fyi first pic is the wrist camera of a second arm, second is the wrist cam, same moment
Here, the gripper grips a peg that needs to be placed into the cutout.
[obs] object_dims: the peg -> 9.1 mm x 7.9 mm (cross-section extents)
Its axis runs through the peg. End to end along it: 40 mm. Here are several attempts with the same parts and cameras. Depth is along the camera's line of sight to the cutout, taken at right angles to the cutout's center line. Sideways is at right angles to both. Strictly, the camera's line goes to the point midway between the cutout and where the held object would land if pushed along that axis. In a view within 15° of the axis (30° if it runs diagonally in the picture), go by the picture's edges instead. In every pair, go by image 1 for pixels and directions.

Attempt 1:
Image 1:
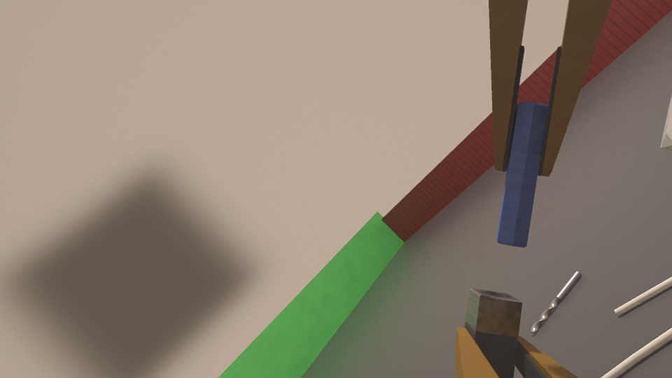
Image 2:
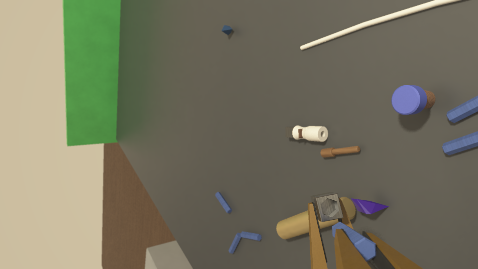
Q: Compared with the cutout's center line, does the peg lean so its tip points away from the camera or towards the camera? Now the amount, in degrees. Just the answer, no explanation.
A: away, 2°
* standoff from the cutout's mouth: 15.8 mm

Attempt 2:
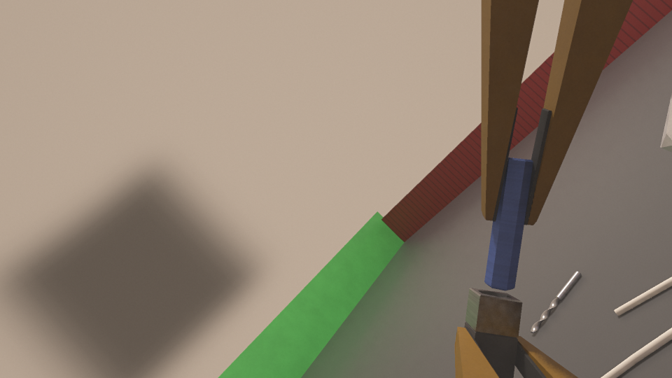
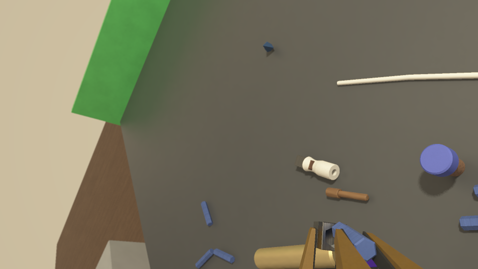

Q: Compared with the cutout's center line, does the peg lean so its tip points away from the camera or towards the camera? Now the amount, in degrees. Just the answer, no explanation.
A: away, 9°
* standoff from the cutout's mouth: 2.0 mm

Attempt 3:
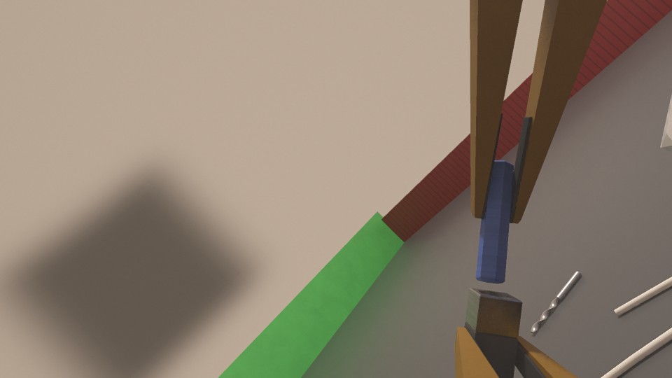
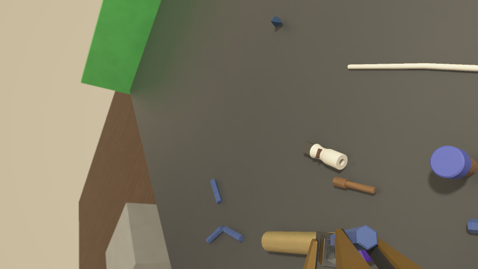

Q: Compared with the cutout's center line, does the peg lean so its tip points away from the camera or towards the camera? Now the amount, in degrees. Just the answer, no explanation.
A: towards, 13°
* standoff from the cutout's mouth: 2.8 mm

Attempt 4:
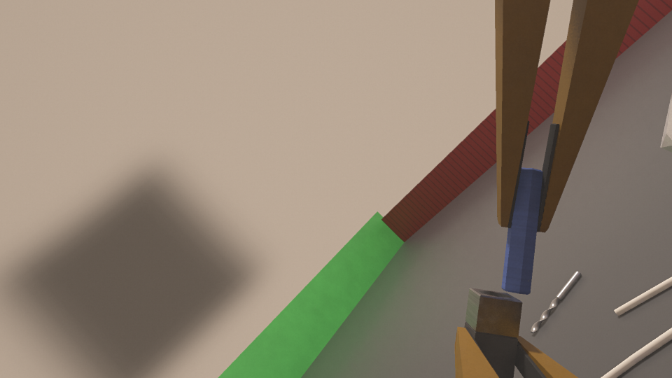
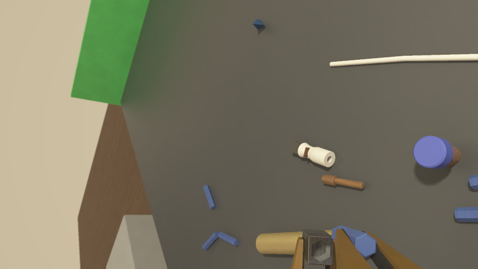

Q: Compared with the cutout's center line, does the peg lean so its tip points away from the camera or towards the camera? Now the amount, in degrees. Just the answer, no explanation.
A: towards, 3°
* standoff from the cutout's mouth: 0.4 mm

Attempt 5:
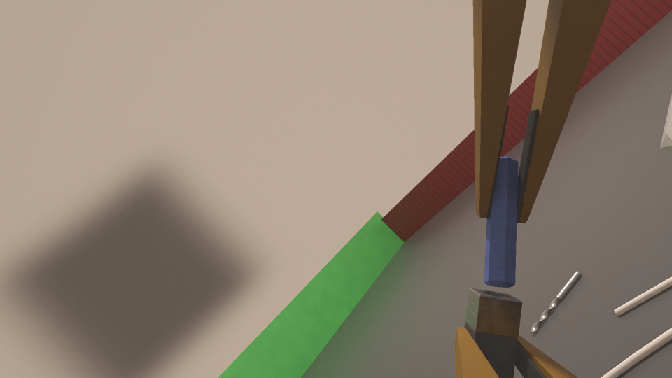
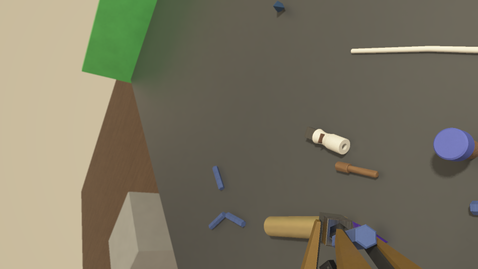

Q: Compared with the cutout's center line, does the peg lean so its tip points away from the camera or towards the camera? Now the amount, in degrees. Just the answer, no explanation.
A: towards, 15°
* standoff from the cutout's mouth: 3.2 mm

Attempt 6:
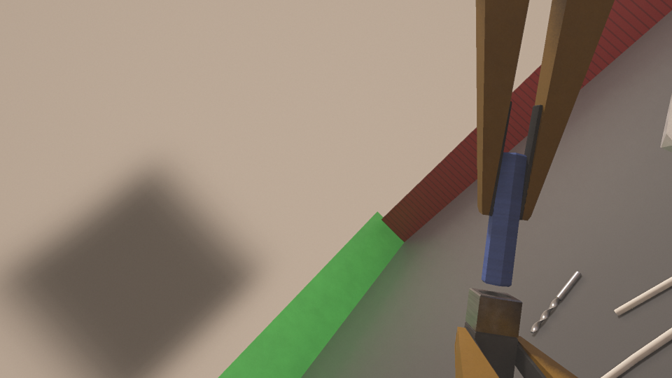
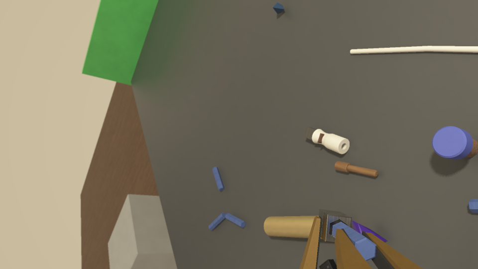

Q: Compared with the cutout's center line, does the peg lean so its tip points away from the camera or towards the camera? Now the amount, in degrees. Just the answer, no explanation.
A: 0°
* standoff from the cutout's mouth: 3.0 mm
